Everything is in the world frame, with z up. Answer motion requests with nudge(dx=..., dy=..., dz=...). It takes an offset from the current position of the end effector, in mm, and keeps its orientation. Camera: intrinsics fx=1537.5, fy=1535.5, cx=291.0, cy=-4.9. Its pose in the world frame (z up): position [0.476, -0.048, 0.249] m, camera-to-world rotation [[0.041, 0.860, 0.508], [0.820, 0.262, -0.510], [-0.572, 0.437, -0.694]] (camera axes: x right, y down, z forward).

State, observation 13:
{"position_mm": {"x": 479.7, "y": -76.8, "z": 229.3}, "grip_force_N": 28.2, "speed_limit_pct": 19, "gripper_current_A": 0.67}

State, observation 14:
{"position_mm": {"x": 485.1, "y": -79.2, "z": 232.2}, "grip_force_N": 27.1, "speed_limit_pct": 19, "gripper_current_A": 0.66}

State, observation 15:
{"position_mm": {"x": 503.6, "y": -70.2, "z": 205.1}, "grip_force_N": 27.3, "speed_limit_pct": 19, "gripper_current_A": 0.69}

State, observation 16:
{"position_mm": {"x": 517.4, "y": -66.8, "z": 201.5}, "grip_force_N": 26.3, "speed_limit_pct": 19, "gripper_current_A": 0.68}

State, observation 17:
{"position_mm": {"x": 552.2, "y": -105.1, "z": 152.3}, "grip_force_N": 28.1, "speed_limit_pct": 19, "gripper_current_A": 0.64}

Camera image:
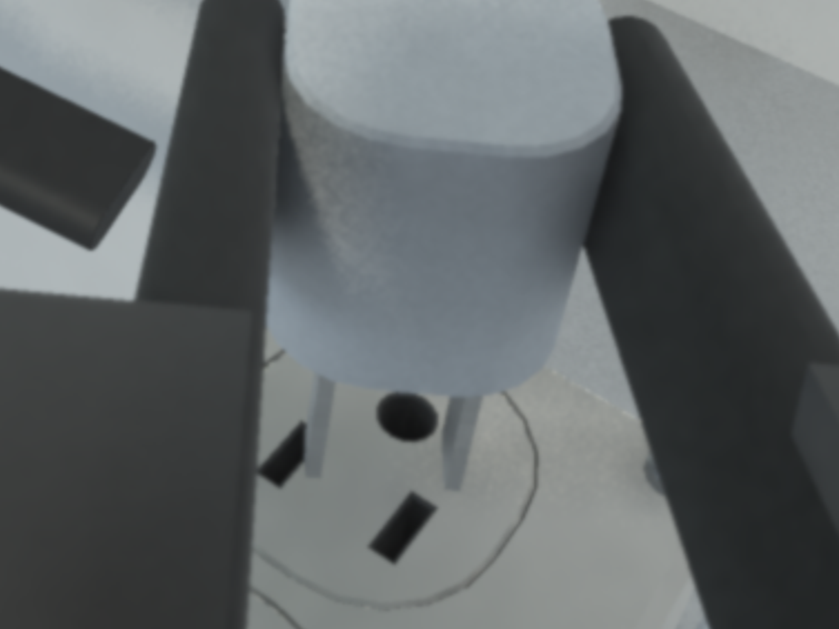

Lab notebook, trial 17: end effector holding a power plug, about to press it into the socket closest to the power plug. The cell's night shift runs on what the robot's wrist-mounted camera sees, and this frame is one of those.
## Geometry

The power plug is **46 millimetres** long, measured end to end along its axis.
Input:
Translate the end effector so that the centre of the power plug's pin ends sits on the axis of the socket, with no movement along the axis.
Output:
nudge(dx=0.1, dy=0.7, dz=1.1)

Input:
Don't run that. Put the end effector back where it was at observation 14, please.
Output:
nudge(dx=-67.1, dy=25.9, dz=79.9)

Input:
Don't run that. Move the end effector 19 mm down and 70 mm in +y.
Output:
nudge(dx=0.0, dy=70.0, dz=-19.0)
